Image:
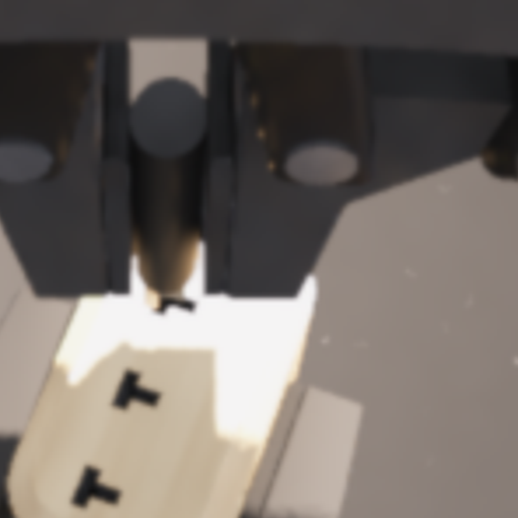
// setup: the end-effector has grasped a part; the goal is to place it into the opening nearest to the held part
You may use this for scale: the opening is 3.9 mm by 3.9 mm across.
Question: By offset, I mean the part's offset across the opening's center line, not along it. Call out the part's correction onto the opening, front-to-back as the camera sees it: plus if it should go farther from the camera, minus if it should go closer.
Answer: +2.5 mm
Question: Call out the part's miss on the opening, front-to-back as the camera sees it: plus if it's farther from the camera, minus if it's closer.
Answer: -2.5 mm
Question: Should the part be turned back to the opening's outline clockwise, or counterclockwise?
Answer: clockwise
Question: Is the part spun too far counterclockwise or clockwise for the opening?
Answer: Counterclockwise
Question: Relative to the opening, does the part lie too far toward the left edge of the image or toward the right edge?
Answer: It lies too far toward the left edge.
